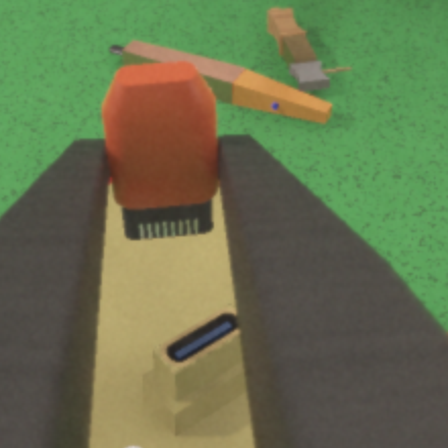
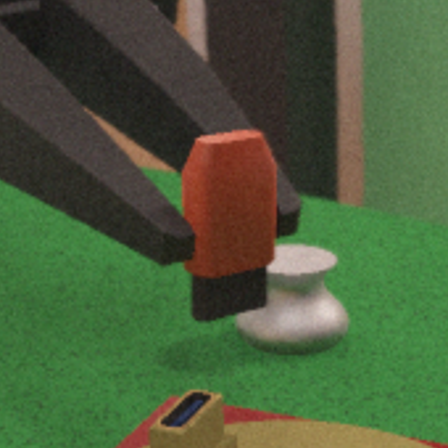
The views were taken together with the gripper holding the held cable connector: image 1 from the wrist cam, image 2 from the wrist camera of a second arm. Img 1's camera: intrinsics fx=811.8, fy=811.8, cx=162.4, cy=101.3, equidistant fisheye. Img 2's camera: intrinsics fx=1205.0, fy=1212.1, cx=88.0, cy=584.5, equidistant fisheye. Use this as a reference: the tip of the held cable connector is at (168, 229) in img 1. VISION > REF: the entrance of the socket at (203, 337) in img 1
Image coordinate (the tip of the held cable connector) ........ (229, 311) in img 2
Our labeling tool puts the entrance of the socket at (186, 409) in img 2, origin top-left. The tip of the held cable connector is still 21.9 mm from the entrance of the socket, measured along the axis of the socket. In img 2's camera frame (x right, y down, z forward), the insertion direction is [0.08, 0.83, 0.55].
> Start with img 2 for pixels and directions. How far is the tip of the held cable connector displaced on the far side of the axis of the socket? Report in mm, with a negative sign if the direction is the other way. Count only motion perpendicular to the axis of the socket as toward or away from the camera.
-4.0

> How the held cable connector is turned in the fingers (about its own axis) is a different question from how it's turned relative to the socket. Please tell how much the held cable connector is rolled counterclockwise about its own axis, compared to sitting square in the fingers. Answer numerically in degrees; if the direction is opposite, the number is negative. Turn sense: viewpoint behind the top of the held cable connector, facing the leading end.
3

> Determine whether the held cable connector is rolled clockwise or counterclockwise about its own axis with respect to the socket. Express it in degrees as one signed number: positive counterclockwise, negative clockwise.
-31

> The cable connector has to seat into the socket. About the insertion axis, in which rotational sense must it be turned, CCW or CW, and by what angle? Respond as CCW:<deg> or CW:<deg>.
CCW:31

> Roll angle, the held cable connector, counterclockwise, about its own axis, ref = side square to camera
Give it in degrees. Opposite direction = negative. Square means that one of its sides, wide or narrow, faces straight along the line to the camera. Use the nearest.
36

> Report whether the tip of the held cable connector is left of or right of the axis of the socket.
Right

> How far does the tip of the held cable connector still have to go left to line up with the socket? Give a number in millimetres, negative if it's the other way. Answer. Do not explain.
9.1

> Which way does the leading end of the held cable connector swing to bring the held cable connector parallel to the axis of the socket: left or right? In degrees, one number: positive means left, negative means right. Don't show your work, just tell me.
-2
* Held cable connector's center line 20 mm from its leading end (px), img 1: (161, 141)
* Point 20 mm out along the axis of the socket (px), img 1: (203, 268)
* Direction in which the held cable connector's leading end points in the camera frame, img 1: [0.06, 0.82, 0.57]
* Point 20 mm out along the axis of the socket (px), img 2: (181, 314)
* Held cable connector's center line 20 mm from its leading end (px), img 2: (230, 208)
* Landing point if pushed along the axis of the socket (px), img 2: (232, 417)
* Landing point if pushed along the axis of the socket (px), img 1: (172, 306)

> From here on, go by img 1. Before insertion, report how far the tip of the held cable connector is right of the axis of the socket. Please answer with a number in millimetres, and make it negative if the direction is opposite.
-5.8

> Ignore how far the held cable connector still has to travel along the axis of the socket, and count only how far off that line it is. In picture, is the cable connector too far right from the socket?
No
